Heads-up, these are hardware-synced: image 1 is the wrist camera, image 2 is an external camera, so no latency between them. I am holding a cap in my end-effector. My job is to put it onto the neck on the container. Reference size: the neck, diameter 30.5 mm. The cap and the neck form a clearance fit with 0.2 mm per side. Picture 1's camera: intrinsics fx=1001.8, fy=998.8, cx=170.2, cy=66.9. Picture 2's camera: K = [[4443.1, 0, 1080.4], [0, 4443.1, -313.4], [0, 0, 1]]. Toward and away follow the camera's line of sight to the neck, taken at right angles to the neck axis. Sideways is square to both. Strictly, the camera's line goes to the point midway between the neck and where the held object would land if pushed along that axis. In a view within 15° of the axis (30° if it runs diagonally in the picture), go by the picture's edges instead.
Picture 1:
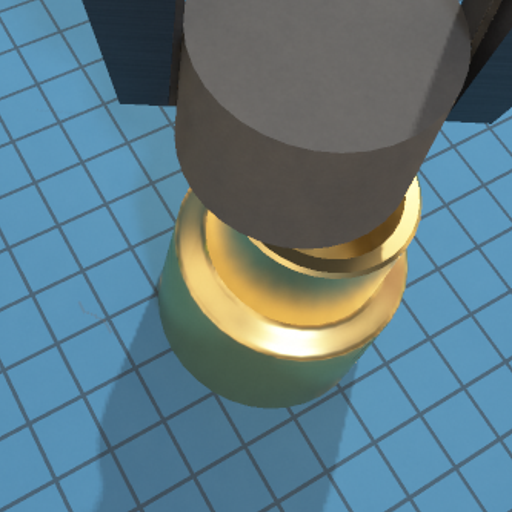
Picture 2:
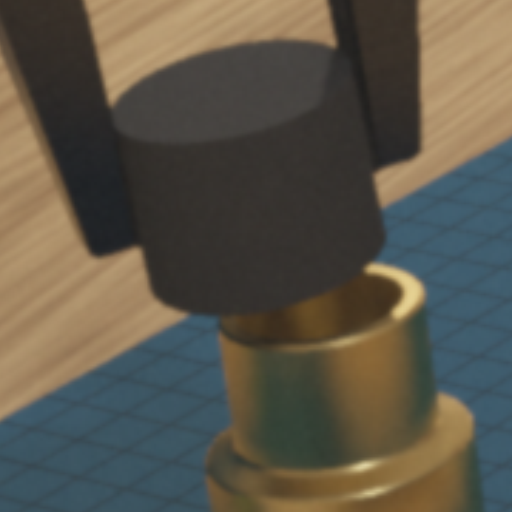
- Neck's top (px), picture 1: (324, 182)
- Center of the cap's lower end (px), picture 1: (294, 137)
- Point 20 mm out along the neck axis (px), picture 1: (360, 112)
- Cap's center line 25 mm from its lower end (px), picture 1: (322, 39)
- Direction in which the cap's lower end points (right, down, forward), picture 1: [-0.04, 0.55, 0.84]
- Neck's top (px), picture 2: (320, 304)
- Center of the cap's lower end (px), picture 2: (268, 260)
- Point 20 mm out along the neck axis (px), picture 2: (303, 178)
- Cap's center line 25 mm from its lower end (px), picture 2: (234, 107)
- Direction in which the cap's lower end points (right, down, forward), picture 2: [0.14, 0.94, 0.32]
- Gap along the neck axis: 0.0075 m
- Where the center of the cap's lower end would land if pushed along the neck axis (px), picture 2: (275, 307)
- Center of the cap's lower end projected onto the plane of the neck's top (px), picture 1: (284, 162)

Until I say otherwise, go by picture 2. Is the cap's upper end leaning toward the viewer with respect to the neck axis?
Yes

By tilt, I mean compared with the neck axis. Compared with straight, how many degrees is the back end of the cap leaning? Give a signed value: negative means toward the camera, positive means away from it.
-2°

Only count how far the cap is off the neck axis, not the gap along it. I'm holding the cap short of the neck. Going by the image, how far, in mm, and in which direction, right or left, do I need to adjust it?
6.6 mm, right

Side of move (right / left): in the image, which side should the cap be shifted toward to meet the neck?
Right

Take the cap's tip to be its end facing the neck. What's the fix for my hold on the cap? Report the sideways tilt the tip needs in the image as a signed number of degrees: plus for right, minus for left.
-4°

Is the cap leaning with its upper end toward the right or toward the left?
Its upper end is leaning toward the left.

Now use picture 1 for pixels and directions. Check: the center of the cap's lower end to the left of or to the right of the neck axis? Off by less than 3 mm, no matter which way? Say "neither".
Left

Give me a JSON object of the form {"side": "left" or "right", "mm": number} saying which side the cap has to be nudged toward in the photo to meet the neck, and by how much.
{"side": "right", "mm": 6.7}
